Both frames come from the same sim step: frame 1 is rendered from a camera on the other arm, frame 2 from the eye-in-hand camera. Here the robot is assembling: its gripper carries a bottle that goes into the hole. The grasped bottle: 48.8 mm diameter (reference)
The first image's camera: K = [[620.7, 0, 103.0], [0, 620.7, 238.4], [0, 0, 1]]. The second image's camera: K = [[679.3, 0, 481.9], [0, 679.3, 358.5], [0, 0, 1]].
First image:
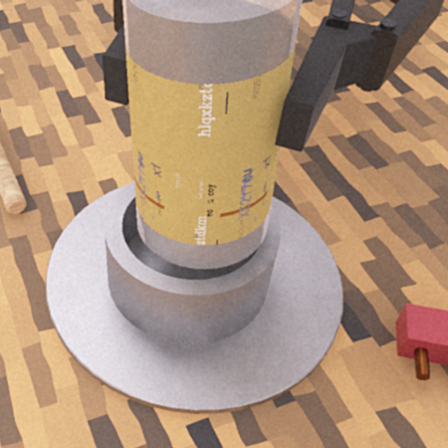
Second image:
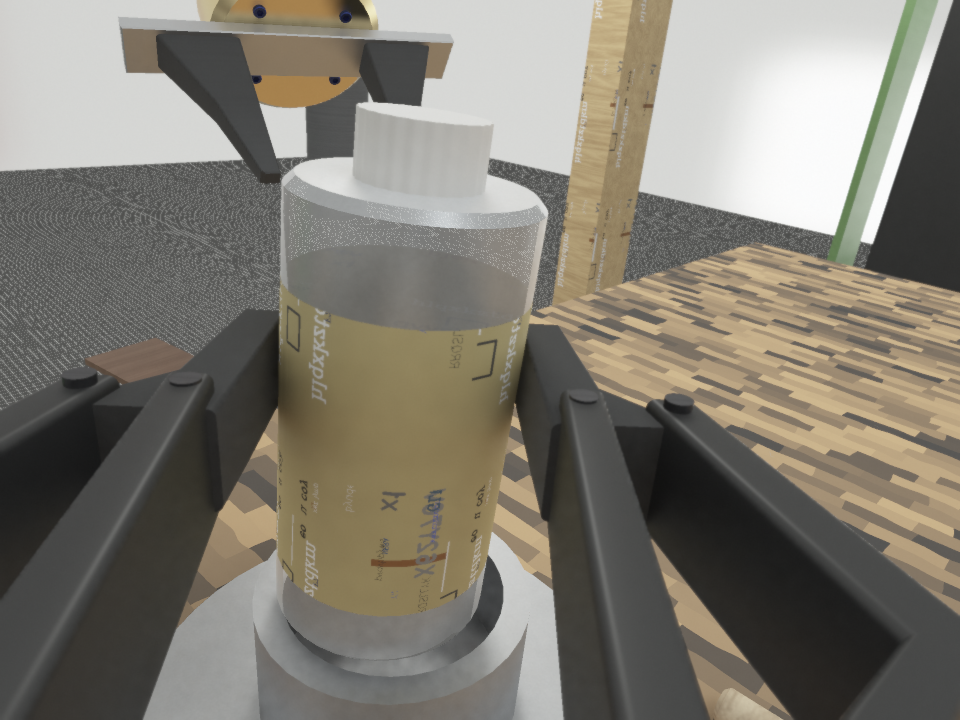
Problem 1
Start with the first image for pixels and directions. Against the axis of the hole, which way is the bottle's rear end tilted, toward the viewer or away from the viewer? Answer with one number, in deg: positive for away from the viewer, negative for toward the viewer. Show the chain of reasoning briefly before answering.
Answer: If it were straight, the bottle would be seen about 43° from end-on
It's seen about 44° from end-on
Its rear end leans 44 - 43 = 1° away from the viewer, so its bottom points toward the viewer
Answer: 1
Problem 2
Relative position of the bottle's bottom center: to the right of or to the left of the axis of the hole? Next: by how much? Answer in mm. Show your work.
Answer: Bottom at [201, 223], hole at [191, 224]
Gap along the axis ≈ 1.2 mm
Pushed straight in, it lands at [201, 225]
Its miss has a component of 9.9 px to the right
Scale that way ≈ 2.63 px/mm
Offset = 9.9 / 2.63 = 3.8 mm
Answer: Right, 3.8 mm
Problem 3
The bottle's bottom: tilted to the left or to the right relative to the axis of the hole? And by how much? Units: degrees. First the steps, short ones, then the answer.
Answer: Bottom at [201, 223]
50 mm back along its center line: [205, 115]
If it were straight, that would be at [212, 117]
The difference has a component of 7.0 px to the left
At about 3.13 px/mm, that's 7.0 / 3.13 = 2.2 mm
Its rear end leans asin(2.2 / 50) = 3° that way, so its bottom points to the right
Answer: Right, 3°
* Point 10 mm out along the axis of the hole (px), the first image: [192, 206]
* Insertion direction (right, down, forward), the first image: [0.04, 0.66, 0.75]
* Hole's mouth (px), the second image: [395, 585]
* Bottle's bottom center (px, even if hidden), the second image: [380, 584]
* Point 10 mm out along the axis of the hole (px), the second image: [397, 553]
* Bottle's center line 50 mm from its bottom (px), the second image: [397, 404]
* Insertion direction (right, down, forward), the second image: [-0.09, 0.91, 0.41]
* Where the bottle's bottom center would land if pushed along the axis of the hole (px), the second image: [380, 587]
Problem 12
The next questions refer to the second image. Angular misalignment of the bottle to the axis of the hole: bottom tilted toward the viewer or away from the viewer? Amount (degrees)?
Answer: 0°
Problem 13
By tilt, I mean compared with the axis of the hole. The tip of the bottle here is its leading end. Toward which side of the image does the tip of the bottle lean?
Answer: Left
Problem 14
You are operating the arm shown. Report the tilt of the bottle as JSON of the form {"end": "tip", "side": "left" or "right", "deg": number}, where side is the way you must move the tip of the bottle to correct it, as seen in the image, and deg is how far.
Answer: {"end": "tip", "side": "right", "deg": 3}
